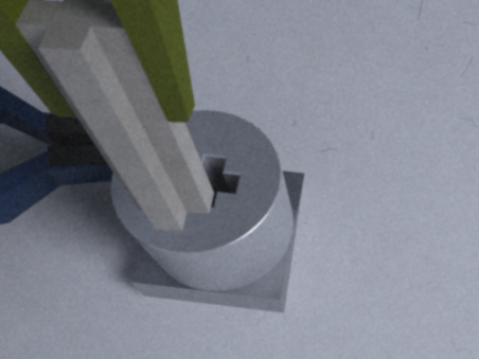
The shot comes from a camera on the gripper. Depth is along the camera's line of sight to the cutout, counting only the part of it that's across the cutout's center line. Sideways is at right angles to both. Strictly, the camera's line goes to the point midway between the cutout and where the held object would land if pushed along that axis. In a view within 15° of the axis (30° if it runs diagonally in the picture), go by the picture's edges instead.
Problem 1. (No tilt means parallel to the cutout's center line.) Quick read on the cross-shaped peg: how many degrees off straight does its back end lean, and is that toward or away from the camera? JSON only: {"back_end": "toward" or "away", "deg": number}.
{"back_end": "away", "deg": 6}

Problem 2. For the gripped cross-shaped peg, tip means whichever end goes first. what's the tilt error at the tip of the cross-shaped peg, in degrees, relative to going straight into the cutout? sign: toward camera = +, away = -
+6°

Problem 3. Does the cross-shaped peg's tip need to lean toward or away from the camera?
It needs to lean away from the camera.

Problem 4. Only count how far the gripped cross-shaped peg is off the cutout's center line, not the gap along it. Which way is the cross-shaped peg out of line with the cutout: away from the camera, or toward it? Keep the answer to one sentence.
It is out of line toward the camera.

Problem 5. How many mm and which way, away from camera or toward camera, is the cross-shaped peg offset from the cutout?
23.0 mm toward the camera.

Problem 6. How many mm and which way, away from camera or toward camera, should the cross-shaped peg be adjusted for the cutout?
23.0 mm away from the camera.

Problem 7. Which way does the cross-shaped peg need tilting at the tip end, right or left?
Right

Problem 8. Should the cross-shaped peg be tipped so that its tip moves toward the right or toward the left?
Its tip should move toward the right.

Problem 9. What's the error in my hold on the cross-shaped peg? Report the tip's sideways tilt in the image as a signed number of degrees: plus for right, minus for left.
-3°

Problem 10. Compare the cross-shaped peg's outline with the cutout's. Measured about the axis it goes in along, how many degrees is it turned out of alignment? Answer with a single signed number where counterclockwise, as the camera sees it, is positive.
+4 degrees

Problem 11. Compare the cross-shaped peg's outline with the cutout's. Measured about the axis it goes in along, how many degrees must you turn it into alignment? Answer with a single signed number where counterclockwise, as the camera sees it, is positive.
-4 degrees

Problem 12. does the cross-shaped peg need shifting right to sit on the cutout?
yes

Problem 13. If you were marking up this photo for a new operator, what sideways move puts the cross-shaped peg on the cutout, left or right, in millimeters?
Right, 13.2 mm

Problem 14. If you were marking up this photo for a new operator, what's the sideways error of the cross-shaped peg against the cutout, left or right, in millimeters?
Left, 13.2 mm
